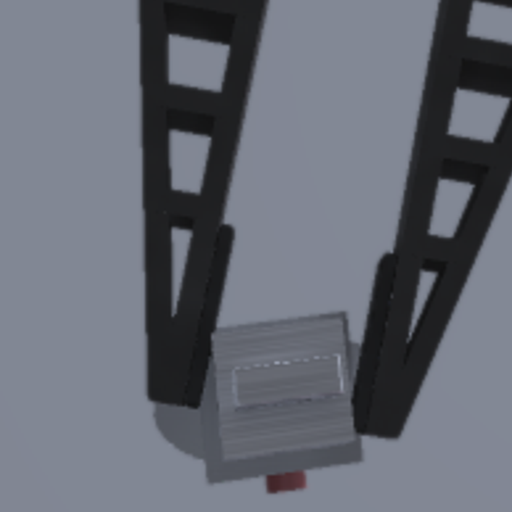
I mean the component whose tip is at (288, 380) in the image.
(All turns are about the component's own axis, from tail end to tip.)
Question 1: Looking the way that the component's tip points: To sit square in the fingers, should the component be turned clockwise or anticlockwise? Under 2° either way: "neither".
anticlockwise
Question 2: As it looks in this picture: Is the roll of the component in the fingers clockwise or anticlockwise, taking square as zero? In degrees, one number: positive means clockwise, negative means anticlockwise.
-17
